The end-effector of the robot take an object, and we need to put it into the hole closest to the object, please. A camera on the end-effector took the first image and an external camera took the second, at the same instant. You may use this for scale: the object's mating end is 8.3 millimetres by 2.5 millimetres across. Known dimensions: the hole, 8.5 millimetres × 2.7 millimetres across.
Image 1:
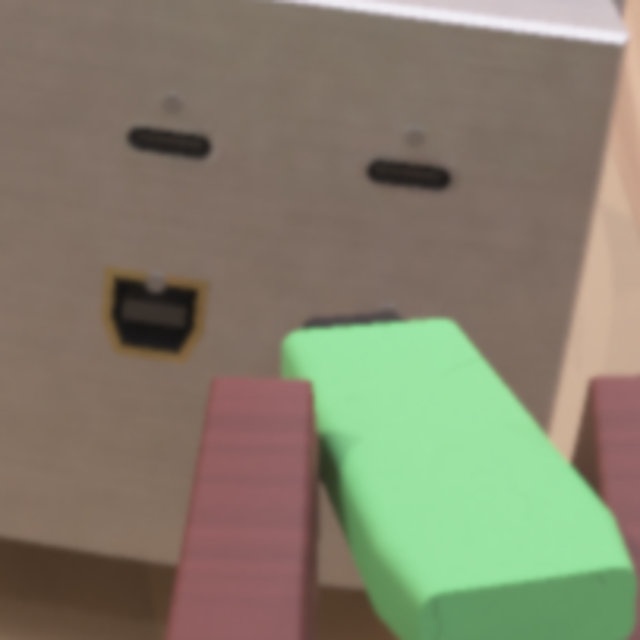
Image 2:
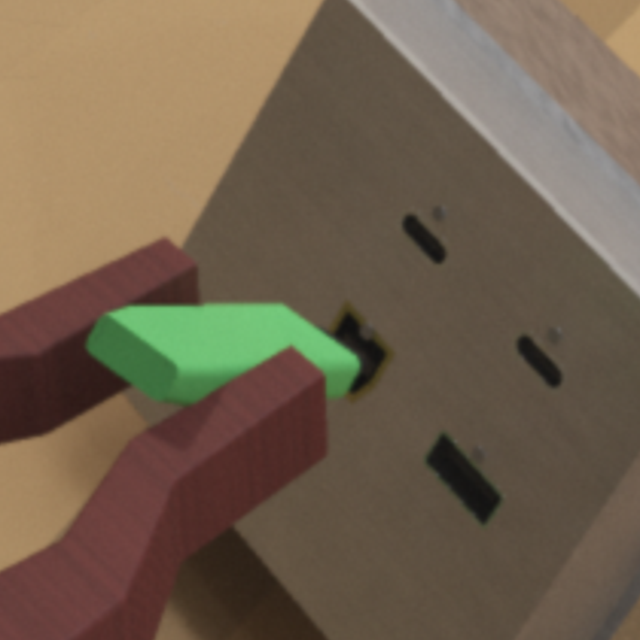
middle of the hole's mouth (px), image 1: [409, 175]
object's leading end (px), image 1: [352, 328]
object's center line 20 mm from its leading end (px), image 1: [409, 424]
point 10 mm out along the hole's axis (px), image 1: [410, 216]
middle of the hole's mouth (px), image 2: [539, 361]
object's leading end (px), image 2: [338, 350]
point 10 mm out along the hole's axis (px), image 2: [486, 364]
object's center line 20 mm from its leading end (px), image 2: [255, 353]
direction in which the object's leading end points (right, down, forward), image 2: [0.49, 0.02, 0.87]
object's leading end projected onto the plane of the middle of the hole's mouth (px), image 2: [512, 340]
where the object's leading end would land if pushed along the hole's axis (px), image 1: [358, 176]
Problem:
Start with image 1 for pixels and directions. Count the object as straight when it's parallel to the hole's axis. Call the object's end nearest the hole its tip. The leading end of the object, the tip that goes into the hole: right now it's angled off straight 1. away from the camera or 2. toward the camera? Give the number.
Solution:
1
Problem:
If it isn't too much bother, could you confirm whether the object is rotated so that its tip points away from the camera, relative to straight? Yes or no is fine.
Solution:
Yes
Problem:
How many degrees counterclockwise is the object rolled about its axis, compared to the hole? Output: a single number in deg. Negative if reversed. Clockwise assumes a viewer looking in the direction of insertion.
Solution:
8
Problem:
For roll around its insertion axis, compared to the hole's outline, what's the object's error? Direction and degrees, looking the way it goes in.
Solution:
Counterclockwise 8°
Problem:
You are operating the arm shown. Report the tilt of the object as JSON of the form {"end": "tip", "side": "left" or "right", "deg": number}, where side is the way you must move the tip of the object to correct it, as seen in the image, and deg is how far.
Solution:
{"end": "tip", "side": "right", "deg": 12}
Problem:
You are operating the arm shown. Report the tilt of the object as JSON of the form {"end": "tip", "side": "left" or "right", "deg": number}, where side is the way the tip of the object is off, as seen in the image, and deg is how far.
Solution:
{"end": "tip", "side": "left", "deg": 12}
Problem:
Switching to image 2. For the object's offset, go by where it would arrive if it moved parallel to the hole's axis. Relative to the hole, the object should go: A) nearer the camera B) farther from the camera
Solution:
A
